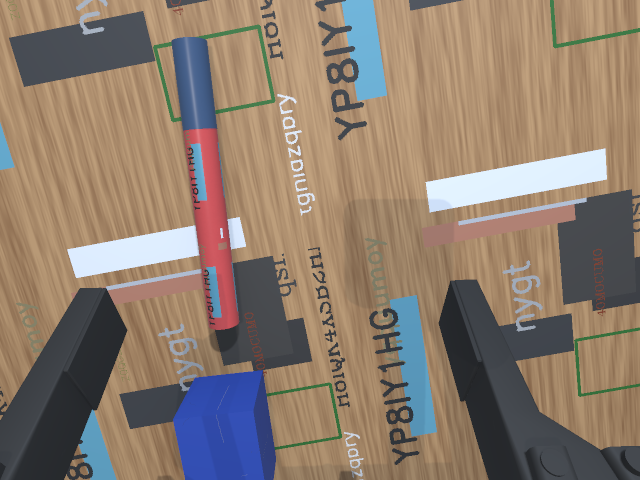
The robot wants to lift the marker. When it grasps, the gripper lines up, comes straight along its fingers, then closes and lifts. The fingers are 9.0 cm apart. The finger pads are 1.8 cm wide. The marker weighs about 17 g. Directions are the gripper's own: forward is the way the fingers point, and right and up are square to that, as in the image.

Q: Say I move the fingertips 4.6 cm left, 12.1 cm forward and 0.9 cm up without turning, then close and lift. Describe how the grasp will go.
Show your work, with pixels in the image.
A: Open fingertips: (98, 97) and (289, 94)
Their height above the table: 1.0 cm
Way in: clear.
The fingers overlap it by 1.2 cm from their tips.
Width at the pads: 1.6 cm
Once gripped, the pads press on it about 5° from head-on.
Weight: about 17 g
Center of mass: (207, 191)
The pads can hold that.
Answer: It's held firmly, and lifts cleanly.

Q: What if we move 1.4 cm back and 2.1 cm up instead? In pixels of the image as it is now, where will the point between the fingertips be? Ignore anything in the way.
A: (271, 294)

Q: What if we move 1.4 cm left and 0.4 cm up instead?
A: (227, 299)

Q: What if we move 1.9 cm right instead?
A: (350, 304)

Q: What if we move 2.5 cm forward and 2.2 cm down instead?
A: (289, 291)
